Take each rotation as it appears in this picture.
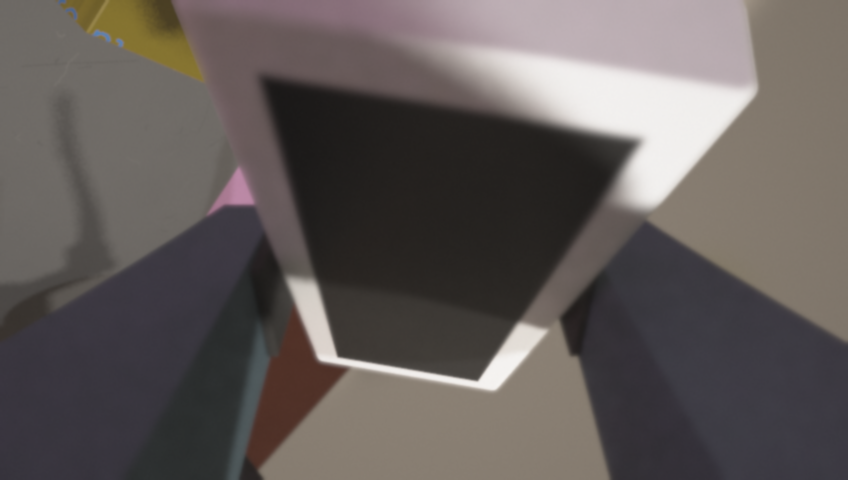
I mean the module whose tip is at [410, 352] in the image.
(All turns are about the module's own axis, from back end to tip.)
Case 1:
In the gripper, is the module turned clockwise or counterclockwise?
Clockwise
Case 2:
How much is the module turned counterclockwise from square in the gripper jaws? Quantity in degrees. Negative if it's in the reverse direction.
-9
